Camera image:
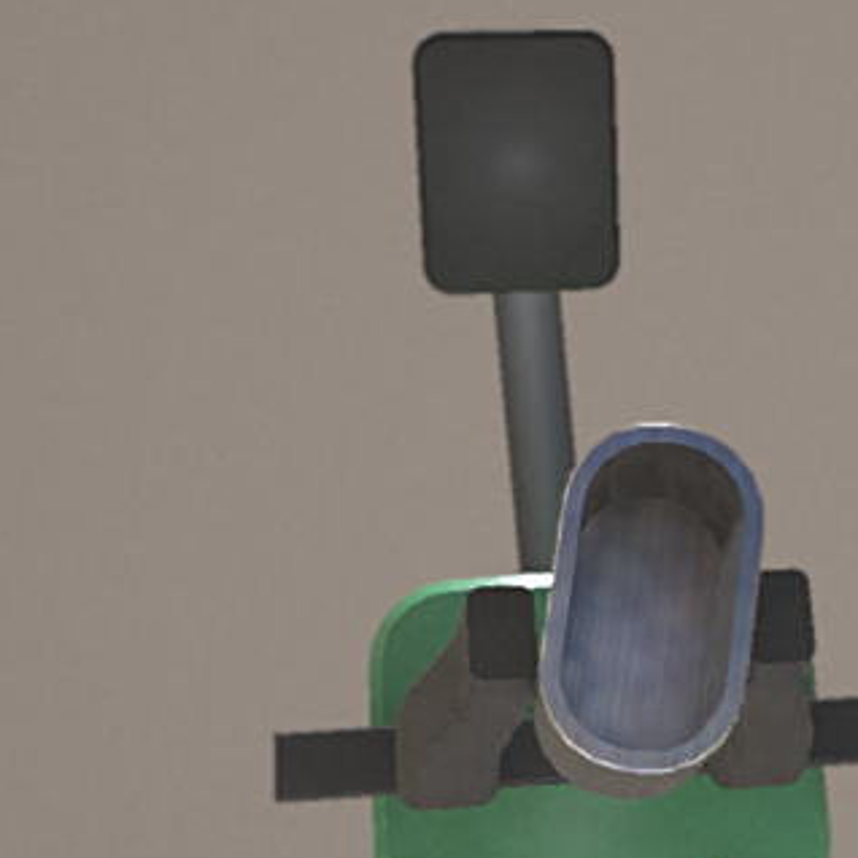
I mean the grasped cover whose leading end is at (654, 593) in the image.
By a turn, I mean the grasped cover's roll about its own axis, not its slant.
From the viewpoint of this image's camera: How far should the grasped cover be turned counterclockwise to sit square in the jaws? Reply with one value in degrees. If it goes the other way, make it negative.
11
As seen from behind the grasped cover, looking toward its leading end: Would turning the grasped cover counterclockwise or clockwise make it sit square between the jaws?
clockwise
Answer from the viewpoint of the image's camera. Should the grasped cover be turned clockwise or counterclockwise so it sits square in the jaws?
counterclockwise
